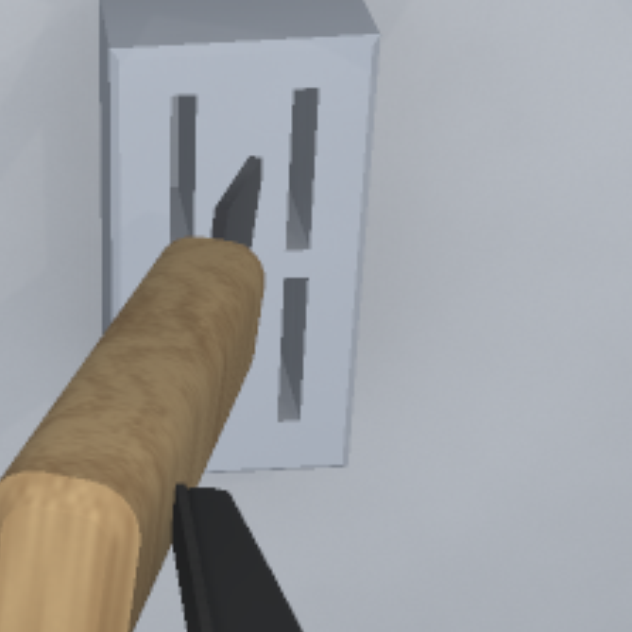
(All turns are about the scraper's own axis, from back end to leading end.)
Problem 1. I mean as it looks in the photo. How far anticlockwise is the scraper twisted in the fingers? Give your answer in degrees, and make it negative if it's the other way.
-5

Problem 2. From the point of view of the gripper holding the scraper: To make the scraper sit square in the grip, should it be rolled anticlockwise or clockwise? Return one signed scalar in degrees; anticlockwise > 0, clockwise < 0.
5
